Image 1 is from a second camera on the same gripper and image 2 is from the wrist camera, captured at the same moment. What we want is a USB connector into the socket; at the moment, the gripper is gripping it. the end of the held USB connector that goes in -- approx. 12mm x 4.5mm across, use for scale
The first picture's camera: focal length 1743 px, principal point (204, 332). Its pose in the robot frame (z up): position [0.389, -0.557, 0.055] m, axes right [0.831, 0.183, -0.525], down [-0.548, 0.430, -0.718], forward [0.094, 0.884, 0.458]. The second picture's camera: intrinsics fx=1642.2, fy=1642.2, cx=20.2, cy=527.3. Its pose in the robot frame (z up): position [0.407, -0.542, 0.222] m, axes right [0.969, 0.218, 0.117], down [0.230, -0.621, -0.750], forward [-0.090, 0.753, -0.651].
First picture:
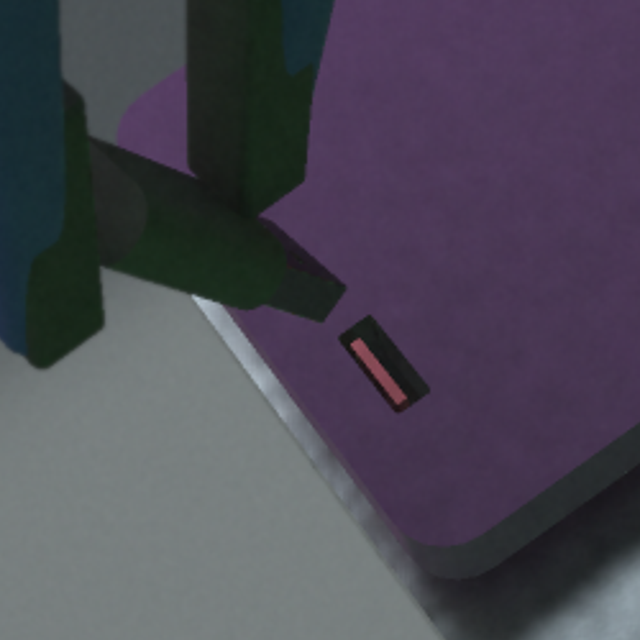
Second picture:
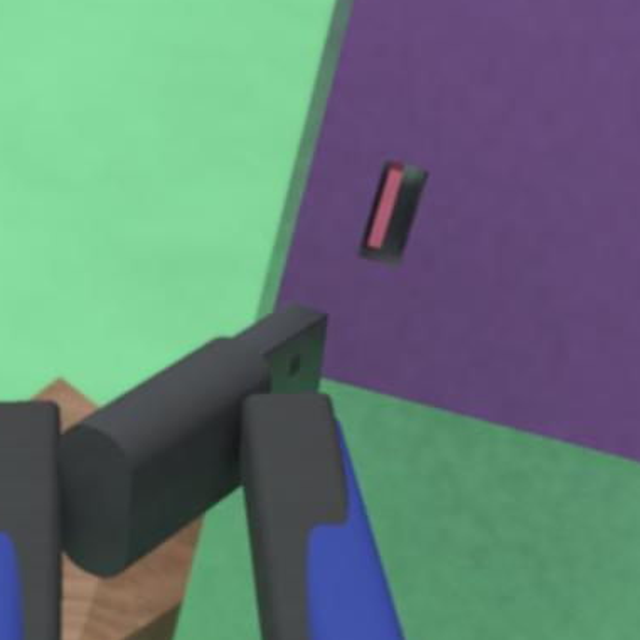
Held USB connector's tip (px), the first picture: (297, 271)
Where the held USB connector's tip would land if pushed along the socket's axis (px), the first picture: (351, 391)
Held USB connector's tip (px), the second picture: (302, 362)
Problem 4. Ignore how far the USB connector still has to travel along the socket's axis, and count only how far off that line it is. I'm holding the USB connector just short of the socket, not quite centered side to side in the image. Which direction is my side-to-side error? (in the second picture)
Leftward.
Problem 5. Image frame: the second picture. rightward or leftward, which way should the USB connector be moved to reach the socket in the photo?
rightward
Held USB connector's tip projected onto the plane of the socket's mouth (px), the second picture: (347, 207)
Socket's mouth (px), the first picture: (383, 363)
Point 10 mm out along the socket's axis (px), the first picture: (370, 329)
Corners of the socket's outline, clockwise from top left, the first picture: (336, 337), (370, 313), (432, 390), (397, 415)
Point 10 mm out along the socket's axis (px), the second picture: (381, 257)
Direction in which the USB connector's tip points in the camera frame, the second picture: [0.63, -0.42, 0.65]
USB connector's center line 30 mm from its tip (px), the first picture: (112, 206)
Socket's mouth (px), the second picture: (392, 214)
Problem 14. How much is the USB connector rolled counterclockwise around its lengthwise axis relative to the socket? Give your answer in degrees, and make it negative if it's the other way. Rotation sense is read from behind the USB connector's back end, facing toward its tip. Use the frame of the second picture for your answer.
9
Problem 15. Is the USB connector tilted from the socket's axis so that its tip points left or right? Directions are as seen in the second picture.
Right
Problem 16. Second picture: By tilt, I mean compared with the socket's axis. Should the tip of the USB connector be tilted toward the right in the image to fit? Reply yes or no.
no
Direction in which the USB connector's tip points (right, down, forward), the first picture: [0.57, 0.16, 0.81]
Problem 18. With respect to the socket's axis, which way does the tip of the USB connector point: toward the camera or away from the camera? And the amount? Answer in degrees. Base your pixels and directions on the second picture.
Away, 3°
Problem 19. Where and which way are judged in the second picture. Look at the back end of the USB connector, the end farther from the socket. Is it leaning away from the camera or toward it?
Toward it
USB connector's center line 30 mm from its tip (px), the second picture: (119, 485)
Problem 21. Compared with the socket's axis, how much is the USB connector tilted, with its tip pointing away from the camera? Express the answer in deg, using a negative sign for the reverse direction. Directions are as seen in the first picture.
4
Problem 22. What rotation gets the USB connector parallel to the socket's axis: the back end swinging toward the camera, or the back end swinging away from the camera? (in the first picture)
Away
